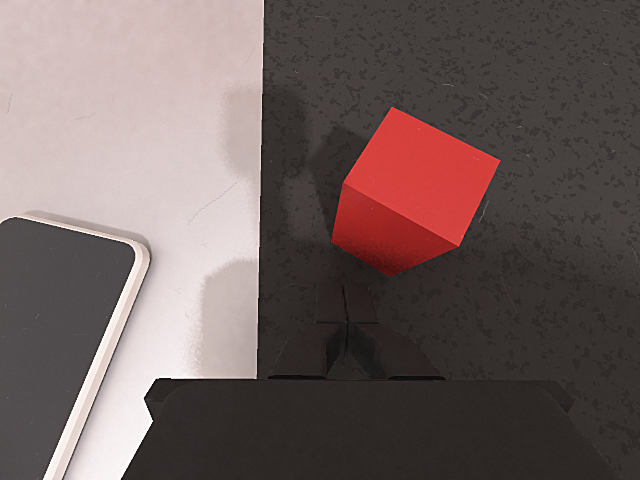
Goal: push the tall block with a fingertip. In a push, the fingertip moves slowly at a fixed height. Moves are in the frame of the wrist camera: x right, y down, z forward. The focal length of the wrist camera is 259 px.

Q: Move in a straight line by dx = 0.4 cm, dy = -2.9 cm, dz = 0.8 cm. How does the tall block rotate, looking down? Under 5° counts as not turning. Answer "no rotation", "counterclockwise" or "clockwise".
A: clockwise
